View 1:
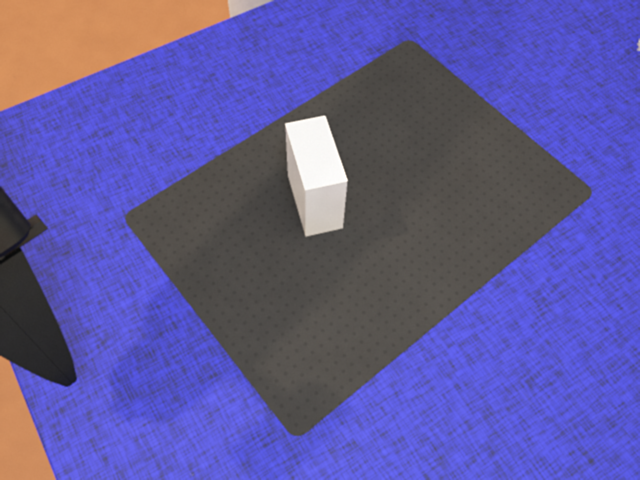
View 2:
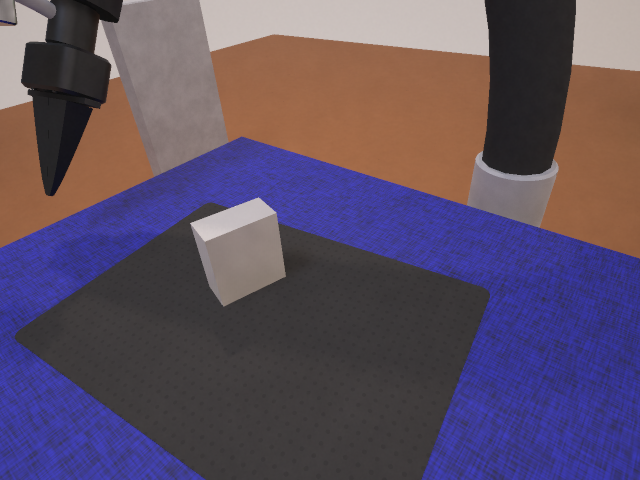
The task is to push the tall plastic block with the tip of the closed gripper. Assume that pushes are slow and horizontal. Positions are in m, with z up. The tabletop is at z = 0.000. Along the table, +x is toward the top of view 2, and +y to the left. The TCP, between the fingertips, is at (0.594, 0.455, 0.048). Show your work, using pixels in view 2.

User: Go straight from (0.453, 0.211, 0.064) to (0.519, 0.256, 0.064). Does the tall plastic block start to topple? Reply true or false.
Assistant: Center of mass: (241, 251)
Path: (273, 262) to (227, 214)
The push is 0.064 m up, and the edge of the base is 0.016 m past the center of mass.
Tipping takes table friction over about 0.2, and most tables have more.
Answer: true
